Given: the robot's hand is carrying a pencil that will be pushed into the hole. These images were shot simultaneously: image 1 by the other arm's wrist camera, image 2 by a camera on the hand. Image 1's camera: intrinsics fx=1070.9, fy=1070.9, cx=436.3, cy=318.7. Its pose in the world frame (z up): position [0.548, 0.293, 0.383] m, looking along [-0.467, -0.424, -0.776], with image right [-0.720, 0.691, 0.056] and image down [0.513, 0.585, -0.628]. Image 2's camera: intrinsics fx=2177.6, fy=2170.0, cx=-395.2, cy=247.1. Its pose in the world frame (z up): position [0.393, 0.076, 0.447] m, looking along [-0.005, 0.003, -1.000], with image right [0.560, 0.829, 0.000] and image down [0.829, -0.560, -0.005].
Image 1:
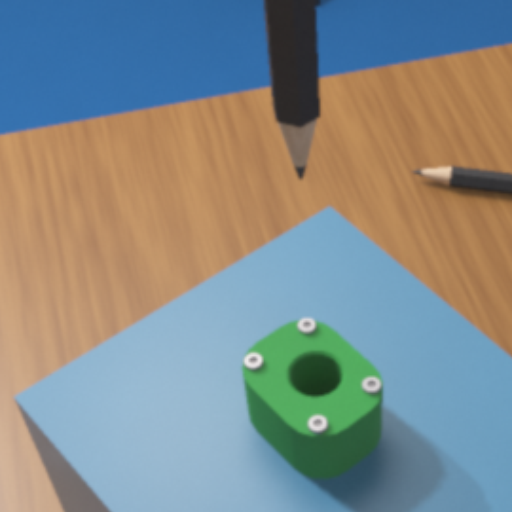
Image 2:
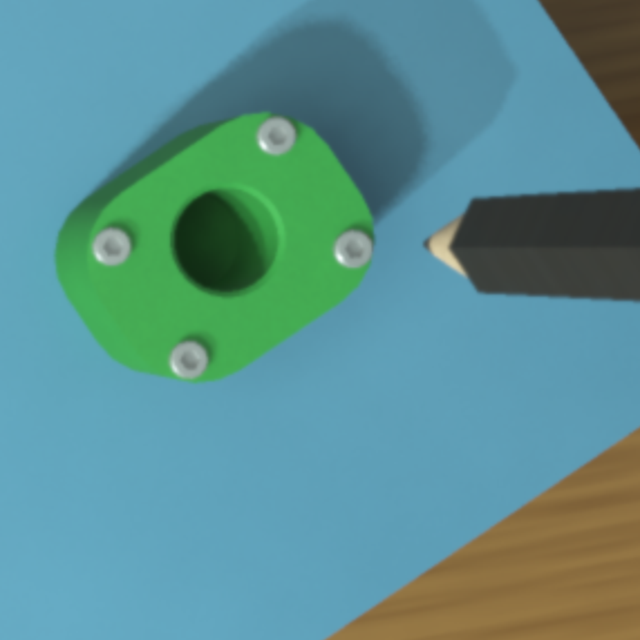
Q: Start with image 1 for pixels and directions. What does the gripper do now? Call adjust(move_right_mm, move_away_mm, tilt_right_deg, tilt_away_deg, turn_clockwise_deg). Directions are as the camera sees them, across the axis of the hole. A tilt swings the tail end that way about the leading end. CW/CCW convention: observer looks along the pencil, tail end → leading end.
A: adjust(1.1, 0.1, 0, 0, 0)
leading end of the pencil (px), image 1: (300, 178)
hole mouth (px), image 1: (316, 373)
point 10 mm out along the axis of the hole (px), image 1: (315, 352)
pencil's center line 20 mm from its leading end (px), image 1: (296, 109)
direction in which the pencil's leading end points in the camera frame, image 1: [-0.05, 0.63, 0.78]
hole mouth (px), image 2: (227, 239)
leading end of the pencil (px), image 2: (428, 244)
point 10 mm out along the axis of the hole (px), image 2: (248, 239)
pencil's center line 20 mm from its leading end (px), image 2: (505, 243)
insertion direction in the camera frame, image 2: [0.00, 0.01, 1.00]
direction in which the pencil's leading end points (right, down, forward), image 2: [0.00, 0.00, 1.00]
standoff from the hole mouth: 75 mm
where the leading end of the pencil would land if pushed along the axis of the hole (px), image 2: (227, 247)
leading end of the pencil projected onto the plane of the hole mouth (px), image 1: (312, 374)
